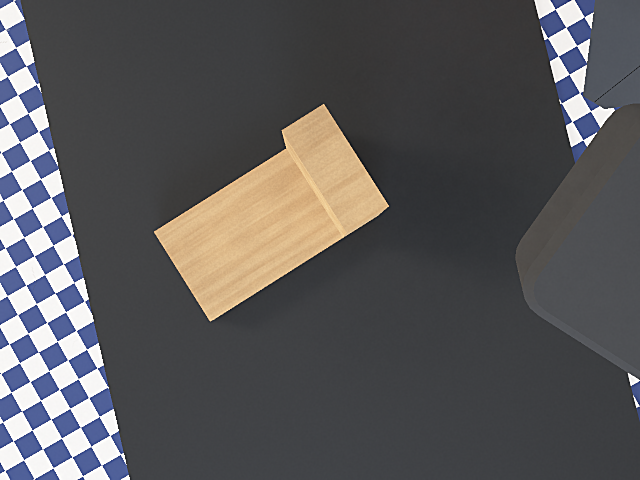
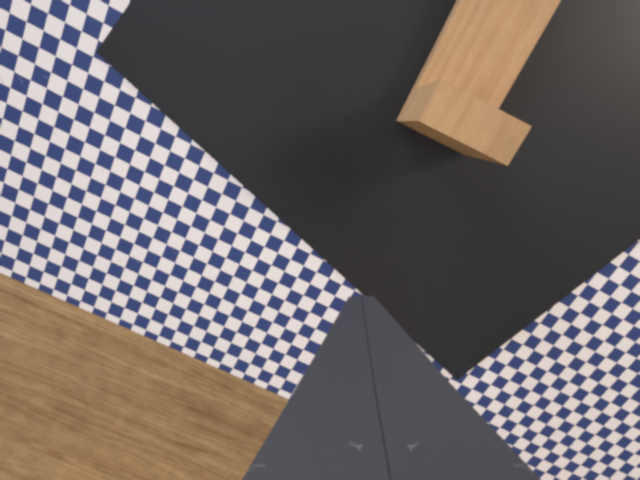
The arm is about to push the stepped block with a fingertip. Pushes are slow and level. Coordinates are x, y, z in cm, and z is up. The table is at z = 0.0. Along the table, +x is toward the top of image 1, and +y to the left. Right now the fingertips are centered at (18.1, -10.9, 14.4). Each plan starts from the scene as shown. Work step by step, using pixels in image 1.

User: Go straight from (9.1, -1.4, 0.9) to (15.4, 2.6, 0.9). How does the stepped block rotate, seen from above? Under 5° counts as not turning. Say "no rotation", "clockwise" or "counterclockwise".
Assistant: Center of mass: (297, 202)
Path: (306, 337) to (223, 205)
Looking along the push, its line passes 3.1 cm left of the center of mass.
Pushing on the left turns it clockwise.
Answer: clockwise

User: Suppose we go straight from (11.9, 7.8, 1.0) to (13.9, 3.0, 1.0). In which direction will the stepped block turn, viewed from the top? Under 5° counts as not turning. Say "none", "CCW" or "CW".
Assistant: Center of mass: (297, 202)
Path: (112, 278) to (213, 237)
The line of the push goes through the center of mass.
That leaves almost no lever to turn it.
Answer: none

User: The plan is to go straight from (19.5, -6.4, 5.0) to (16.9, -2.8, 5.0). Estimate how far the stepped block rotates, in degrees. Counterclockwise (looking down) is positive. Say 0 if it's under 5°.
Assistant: Center of mass: (297, 202)
Path: (422, 102) to (338, 165)
The line of the push goes through the center of mass.
That leaves almost no lever to turn it.
Answer: 0
